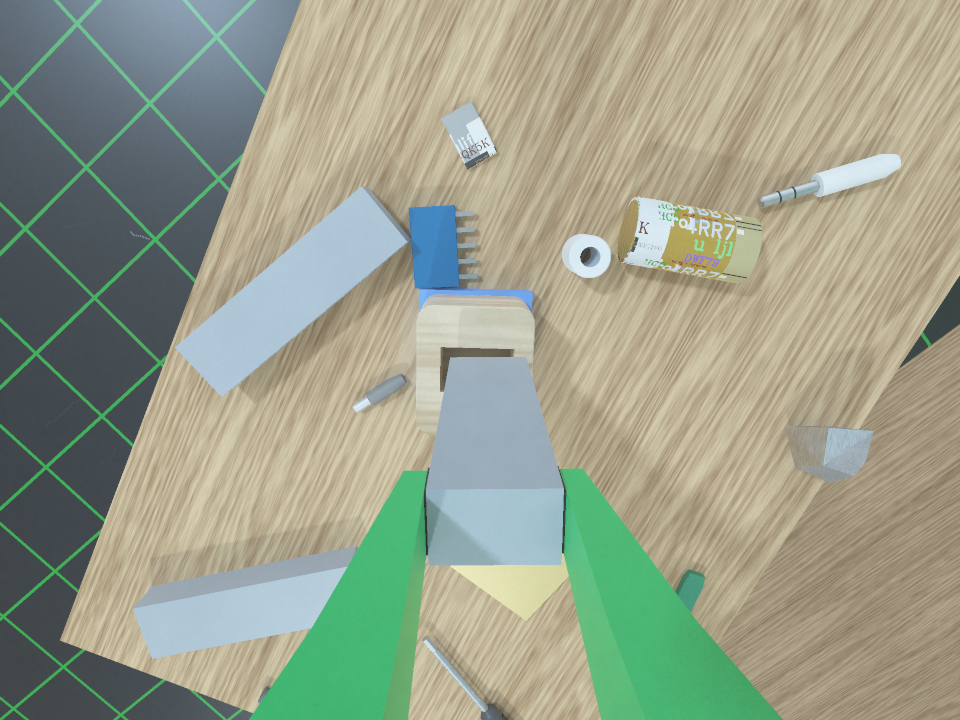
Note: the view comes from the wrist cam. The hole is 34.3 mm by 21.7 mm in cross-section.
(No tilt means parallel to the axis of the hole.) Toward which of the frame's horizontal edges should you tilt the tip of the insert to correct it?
Toward the bottom edge
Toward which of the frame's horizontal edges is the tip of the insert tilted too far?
Toward the top edge
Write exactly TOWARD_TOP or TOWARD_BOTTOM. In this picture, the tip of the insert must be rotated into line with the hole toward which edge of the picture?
TOWARD_BOTTOM
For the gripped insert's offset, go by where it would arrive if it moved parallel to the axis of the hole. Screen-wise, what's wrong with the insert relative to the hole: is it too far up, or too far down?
It's too far down on the screen.
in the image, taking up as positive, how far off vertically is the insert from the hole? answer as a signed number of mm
-1.3 mm
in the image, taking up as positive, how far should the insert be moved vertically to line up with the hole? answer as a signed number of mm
+1.3 mm
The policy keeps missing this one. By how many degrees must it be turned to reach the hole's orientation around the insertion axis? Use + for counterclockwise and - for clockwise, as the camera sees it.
-2.3°
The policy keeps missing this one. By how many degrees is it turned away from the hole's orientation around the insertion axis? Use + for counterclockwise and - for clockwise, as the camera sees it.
2.3°
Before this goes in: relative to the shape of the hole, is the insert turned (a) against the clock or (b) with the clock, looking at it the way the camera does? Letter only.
a
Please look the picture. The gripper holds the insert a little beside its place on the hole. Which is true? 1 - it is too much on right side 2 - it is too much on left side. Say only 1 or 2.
1
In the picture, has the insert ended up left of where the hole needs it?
No
